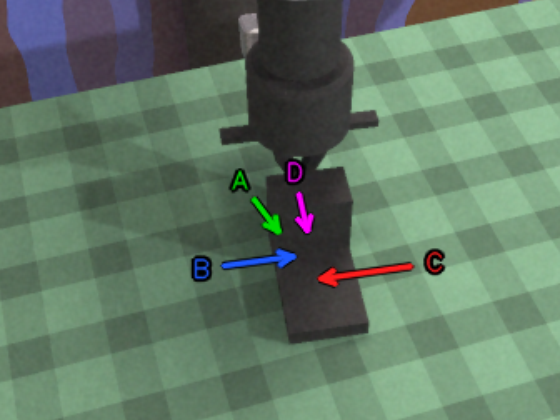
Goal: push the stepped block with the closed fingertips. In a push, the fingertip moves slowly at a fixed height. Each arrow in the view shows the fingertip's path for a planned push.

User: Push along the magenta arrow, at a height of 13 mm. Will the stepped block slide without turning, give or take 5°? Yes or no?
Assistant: Yes
